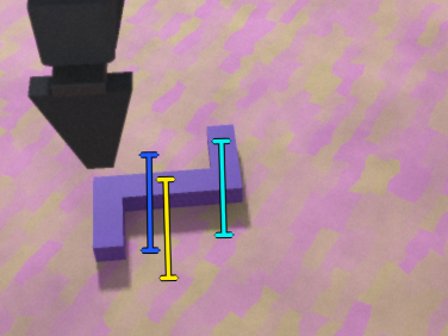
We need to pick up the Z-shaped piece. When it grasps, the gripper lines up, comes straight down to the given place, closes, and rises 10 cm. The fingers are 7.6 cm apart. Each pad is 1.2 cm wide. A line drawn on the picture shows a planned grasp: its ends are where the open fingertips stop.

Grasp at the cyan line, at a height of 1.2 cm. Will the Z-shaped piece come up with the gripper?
No
